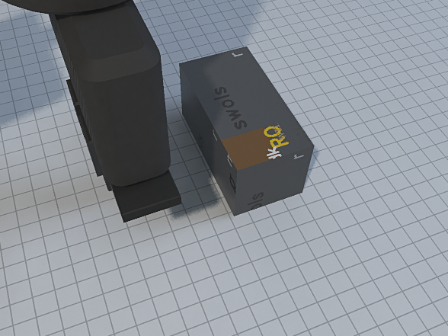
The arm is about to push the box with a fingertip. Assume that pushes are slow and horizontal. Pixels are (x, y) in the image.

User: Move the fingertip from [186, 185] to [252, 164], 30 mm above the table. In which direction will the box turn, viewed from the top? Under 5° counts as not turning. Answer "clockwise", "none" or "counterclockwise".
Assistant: counterclockwise
